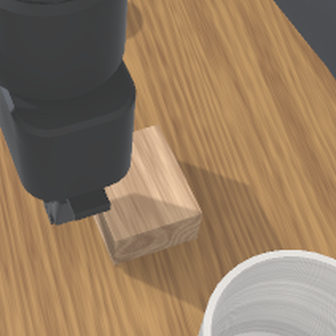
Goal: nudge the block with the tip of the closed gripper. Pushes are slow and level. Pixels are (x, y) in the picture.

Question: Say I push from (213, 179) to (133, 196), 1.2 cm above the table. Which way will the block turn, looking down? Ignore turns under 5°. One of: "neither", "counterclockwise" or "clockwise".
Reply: neither
